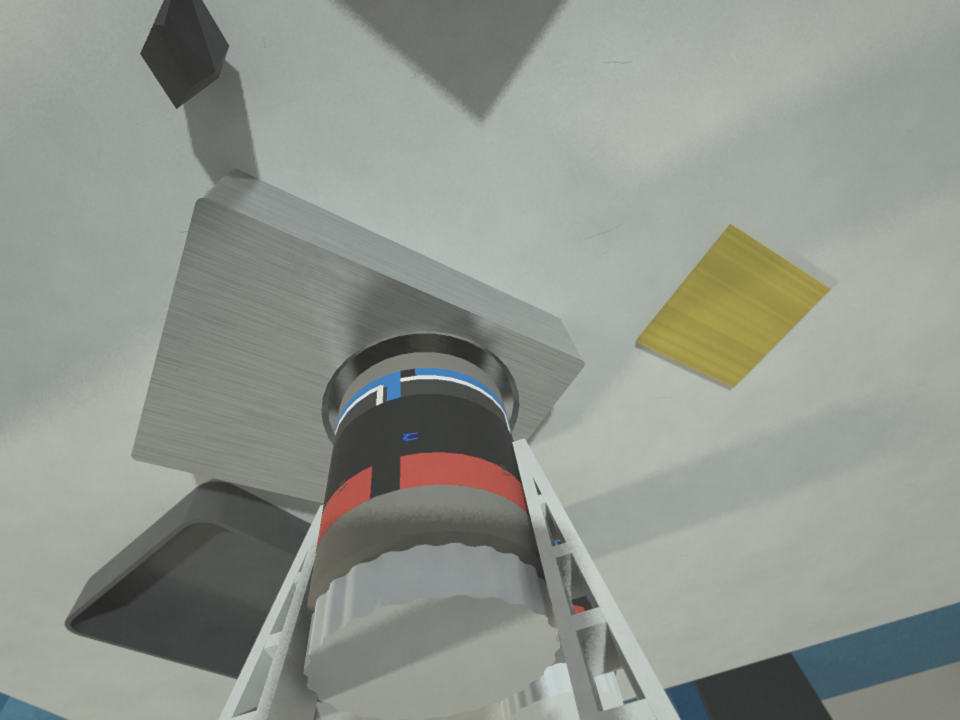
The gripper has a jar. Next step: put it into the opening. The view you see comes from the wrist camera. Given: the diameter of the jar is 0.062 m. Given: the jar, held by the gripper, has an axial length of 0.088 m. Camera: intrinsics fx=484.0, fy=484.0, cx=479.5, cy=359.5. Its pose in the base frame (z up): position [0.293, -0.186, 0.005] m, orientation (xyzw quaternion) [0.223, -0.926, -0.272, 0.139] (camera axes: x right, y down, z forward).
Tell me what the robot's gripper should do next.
It's lined up and straight, so slide it straight in.

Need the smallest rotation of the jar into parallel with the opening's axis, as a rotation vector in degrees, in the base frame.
[0, 0, 0]

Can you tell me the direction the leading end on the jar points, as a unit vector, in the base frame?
[-0.01, 0.00, -1.00]

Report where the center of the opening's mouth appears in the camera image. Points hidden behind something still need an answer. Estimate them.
(423, 415)

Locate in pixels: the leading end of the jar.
(423, 417)

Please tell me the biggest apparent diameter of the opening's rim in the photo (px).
187

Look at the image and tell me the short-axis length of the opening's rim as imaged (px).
141

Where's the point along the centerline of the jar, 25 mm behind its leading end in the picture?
(425, 465)

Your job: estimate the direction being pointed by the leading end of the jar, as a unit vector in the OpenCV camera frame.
[-0.13, -0.56, 0.82]

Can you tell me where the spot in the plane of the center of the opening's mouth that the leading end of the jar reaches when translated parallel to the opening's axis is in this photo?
(423, 414)

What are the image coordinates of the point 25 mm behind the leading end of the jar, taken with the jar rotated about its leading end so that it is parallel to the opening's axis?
(426, 465)
